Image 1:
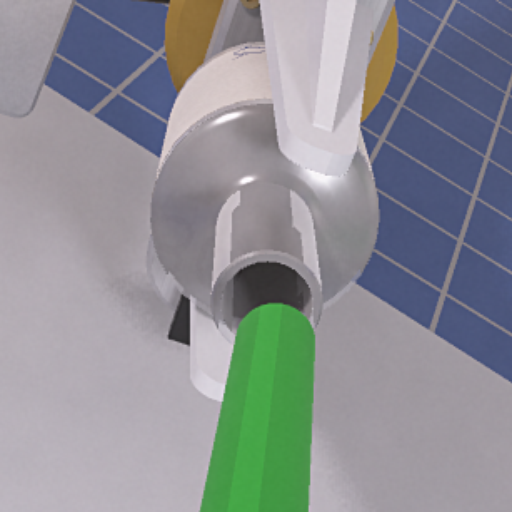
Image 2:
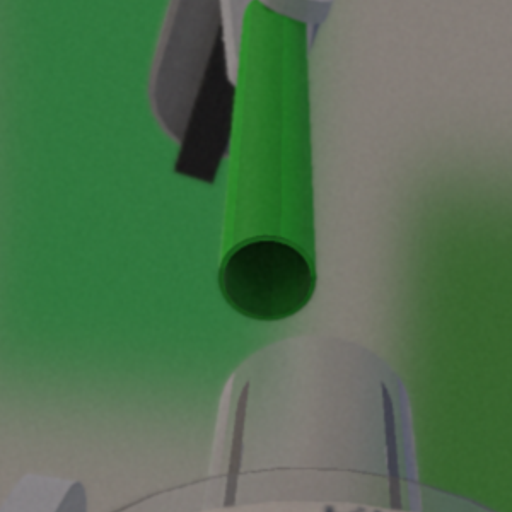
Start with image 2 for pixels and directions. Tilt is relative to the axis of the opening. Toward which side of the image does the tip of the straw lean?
Right

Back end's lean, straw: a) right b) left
b

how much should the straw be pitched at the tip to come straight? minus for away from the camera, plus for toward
+5°

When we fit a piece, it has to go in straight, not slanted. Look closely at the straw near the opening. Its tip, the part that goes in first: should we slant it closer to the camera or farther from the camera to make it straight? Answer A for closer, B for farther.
A

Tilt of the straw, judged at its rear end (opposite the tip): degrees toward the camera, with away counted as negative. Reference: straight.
5°

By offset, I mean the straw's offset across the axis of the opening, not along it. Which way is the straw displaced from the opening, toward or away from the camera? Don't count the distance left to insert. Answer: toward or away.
toward

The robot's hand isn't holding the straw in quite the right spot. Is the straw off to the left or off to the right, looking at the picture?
It's off to the left.

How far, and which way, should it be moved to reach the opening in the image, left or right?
5 mm right

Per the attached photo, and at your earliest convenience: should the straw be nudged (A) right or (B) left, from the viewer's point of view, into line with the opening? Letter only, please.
A
